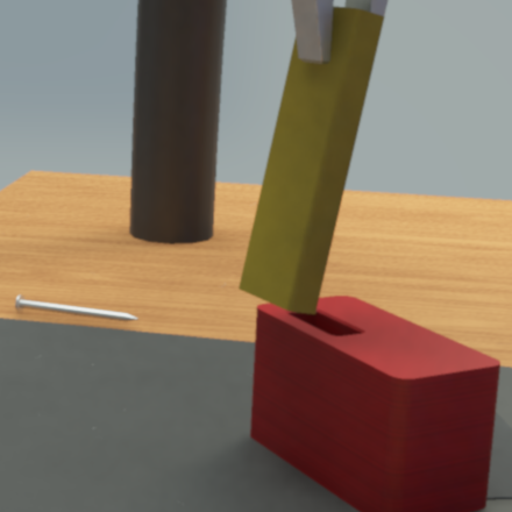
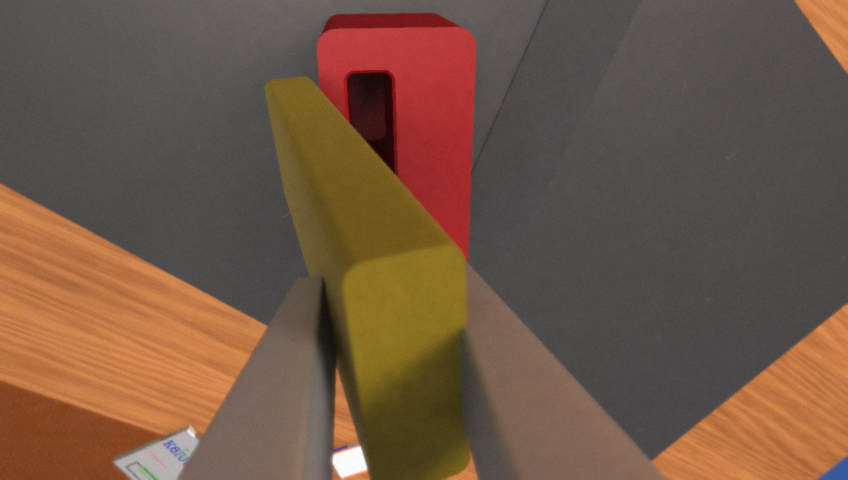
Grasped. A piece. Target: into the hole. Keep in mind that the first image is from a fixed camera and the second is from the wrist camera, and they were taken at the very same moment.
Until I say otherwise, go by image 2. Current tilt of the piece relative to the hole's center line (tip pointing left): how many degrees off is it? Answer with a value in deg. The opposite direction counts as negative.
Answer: 12

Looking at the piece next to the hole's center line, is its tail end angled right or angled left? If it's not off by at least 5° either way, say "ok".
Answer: Right
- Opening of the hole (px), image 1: (324, 321)
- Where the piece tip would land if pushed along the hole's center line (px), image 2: (301, 130)
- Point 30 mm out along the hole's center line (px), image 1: (328, 251)

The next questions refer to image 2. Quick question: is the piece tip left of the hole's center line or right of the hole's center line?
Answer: Left

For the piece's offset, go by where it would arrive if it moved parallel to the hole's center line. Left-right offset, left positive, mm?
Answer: 24 mm
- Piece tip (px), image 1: (276, 300)
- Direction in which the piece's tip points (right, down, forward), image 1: [-0.22, 0.97, 0.11]

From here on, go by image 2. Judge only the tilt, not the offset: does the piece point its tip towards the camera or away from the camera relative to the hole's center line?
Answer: Away

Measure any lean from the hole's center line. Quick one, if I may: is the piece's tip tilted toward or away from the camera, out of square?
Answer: Away
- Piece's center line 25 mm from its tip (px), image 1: (289, 241)
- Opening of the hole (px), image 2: (372, 131)
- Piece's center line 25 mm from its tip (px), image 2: (309, 163)
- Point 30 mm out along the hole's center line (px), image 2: (375, 159)
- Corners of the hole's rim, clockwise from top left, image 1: (284, 311), (314, 307), (365, 332), (335, 336)

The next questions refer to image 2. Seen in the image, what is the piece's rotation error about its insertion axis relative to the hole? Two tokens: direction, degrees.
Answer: anticlockwise 3

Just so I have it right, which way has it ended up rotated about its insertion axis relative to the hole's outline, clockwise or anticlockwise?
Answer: Anticlockwise
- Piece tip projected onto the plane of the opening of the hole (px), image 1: (274, 326)
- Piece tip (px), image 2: (298, 140)
